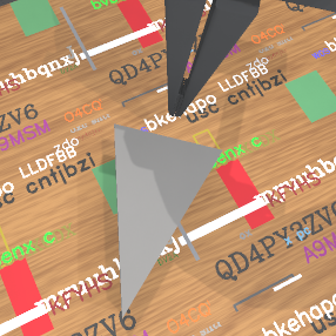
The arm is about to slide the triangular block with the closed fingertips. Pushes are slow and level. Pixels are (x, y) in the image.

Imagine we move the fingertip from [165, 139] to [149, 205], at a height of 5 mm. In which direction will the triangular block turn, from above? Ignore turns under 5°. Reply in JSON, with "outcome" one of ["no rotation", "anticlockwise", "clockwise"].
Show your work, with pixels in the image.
In the image, it goes mostly down.
The center of mass is at [150, 202]. Projected to the push's height, it's at [147, 209].
The push's line passes through the center of mass.
Pushing down, through the center of mass, slides it with almost no turn.
Answer: {"outcome": "no rotation"}
